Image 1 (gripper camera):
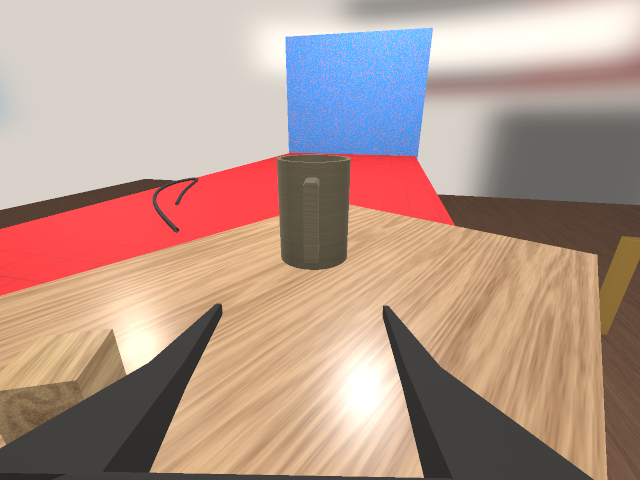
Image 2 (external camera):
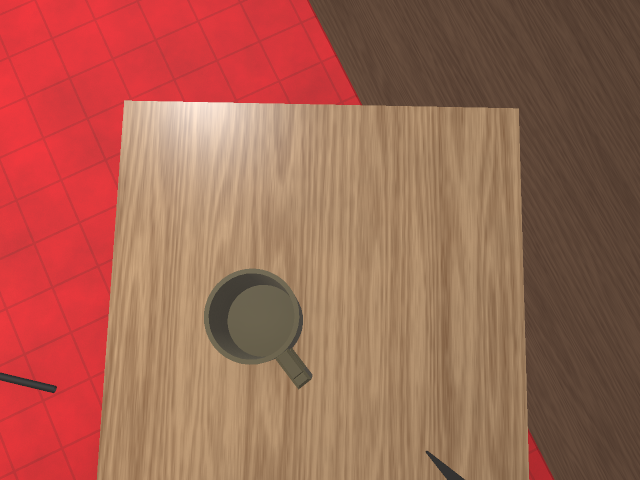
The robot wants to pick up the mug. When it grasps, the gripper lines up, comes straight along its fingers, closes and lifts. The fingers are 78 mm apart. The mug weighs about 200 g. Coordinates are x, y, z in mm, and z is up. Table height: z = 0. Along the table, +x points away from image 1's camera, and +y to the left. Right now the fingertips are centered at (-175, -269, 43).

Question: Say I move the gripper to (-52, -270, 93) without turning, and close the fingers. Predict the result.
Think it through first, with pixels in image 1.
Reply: Open fingertips: (262, 168) and (358, 169)
Their height above the table: 93 mm
Way in: clear.
Between the pads: nothing. They close 3 mm short of it.
Answer: The fingers miss it, and close on air.

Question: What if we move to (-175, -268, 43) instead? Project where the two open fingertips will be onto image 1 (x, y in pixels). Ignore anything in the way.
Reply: (218, 308) and (379, 310)

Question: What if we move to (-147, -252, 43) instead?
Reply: (207, 279) and (343, 280)
